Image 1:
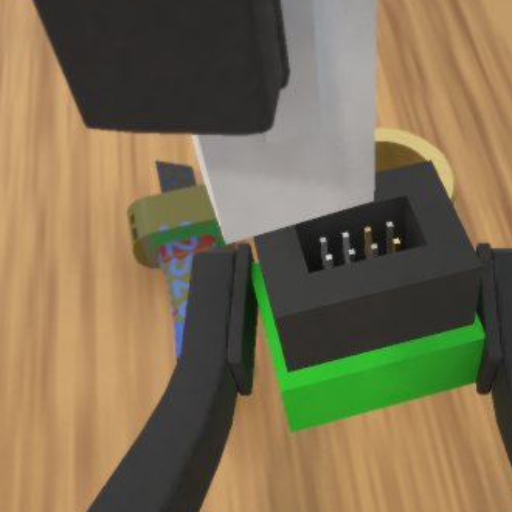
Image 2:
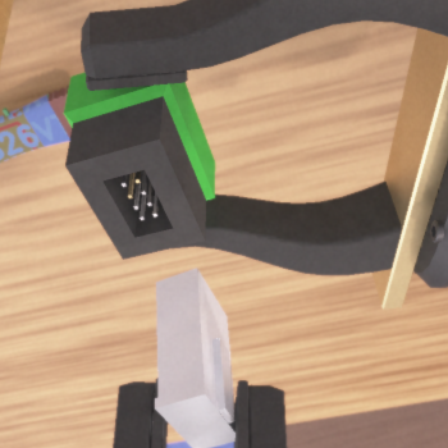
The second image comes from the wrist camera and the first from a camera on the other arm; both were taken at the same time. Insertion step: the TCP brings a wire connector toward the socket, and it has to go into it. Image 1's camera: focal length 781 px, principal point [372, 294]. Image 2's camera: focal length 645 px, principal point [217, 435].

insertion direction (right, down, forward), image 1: [0.02, 0.59, 0.81]
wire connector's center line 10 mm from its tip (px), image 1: [278, 119]
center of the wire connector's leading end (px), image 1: [288, 192]
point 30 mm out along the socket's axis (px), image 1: [347, 29]
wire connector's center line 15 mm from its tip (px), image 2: [196, 359]
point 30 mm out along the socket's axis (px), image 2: [127, 322]
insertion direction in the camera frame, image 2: [0.01, -0.88, 0.48]
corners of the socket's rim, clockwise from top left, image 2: [102, 181], [144, 169], [173, 228], [134, 237]

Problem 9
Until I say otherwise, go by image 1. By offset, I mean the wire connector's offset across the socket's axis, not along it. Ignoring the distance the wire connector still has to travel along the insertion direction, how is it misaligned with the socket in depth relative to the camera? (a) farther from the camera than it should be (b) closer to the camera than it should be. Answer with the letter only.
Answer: b

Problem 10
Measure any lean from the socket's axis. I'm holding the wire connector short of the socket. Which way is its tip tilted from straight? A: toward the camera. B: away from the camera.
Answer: B

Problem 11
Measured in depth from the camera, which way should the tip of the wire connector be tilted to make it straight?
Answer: Toward the camera

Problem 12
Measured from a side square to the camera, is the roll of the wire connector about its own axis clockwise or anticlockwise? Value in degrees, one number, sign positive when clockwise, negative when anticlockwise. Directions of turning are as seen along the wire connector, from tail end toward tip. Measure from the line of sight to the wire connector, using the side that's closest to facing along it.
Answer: -12
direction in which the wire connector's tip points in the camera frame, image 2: [-0.06, -0.86, 0.51]
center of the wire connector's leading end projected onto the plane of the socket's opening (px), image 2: [195, 228]
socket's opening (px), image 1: [359, 232]
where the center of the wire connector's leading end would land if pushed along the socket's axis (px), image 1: [306, 304]

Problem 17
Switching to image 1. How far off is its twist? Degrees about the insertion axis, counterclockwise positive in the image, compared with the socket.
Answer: +5

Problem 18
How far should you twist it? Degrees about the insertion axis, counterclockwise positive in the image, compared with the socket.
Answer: -5
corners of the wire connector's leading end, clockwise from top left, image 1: [204, 181], [344, 142], [374, 202], [226, 246]
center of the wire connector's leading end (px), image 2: [192, 298]

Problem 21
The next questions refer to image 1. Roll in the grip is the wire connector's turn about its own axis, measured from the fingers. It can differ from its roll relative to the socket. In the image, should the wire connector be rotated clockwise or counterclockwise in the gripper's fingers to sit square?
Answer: clockwise

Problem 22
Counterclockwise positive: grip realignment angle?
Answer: -24°
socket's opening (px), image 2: [139, 205]
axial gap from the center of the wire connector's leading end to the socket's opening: 19.2 mm
